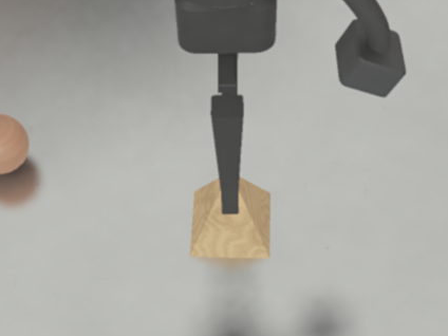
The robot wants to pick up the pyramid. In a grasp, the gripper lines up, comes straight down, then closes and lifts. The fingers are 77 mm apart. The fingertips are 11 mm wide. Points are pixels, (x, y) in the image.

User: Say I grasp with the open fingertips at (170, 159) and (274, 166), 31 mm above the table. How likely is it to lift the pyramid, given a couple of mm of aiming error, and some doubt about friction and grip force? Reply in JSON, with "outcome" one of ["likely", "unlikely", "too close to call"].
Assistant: {"outcome": "unlikely"}
